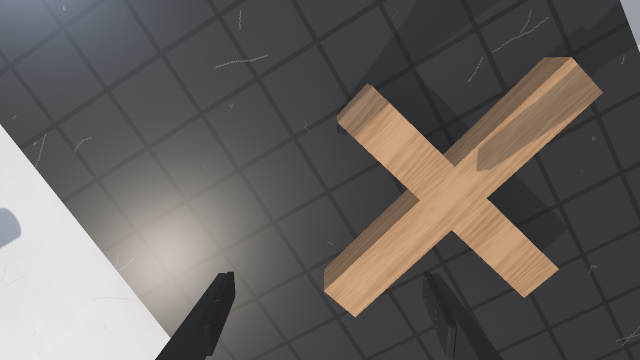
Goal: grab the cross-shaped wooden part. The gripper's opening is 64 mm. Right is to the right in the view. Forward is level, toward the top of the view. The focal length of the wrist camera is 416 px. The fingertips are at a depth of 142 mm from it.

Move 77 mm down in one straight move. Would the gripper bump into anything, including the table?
Yes

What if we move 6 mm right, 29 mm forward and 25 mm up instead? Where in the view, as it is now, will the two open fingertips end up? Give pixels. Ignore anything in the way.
(231, 235) and (473, 235)
